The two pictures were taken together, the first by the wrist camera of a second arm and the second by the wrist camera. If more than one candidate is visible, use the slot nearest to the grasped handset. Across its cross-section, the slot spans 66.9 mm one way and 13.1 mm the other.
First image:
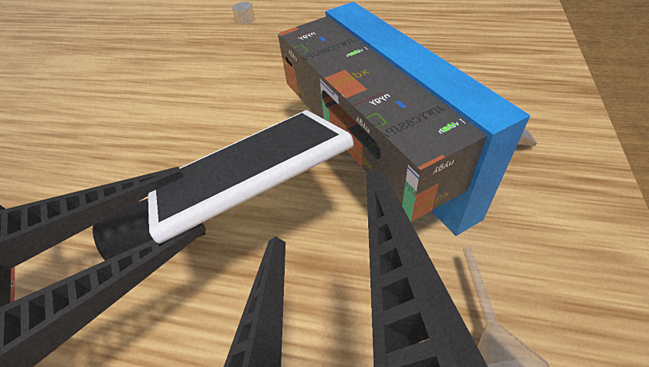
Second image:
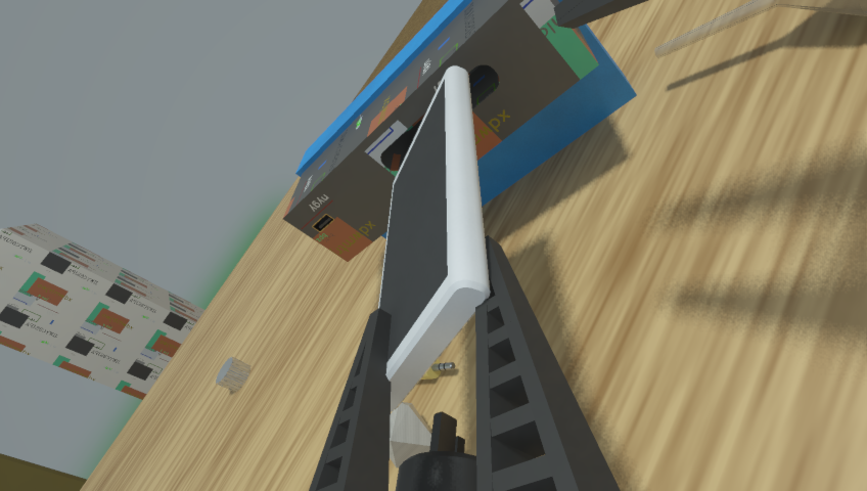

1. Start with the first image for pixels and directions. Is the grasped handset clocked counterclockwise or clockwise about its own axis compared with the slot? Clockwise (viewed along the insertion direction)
counterclockwise

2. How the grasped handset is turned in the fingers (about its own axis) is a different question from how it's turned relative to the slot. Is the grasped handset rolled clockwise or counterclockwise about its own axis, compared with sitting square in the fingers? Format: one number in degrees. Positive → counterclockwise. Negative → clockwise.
+21

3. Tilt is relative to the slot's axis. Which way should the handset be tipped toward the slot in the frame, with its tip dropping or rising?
dropping

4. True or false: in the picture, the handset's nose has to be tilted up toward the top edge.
False

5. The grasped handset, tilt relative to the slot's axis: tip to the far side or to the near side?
near side

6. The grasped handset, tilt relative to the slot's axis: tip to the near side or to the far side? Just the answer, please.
near side

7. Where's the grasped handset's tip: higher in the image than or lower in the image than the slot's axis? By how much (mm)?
higher, 3.0 mm

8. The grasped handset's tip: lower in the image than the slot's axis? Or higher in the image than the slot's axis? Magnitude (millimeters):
higher, 3.0 mm

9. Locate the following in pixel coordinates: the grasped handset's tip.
(328, 126)

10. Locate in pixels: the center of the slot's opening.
(348, 122)

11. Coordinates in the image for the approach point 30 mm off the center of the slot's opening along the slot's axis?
(305, 141)

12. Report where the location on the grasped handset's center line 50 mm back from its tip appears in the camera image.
(251, 162)

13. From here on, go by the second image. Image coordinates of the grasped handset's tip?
(427, 134)

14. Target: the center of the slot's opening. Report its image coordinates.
(436, 122)

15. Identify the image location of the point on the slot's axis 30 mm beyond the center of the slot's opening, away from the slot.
(433, 159)

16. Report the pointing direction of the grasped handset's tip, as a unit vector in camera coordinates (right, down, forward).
[0.01, -0.70, 0.72]

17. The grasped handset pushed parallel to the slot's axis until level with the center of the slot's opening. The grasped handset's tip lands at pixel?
(429, 118)

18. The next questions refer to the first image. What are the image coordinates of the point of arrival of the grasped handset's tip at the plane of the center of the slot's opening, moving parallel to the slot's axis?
(347, 117)

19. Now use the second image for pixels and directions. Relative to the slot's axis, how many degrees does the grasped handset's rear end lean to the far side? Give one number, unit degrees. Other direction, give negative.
+2

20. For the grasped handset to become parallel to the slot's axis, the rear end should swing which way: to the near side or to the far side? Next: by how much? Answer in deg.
near side, 2°

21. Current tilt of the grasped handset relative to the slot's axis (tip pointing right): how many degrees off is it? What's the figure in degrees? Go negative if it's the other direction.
-2

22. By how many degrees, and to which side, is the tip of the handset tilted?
2° to the left
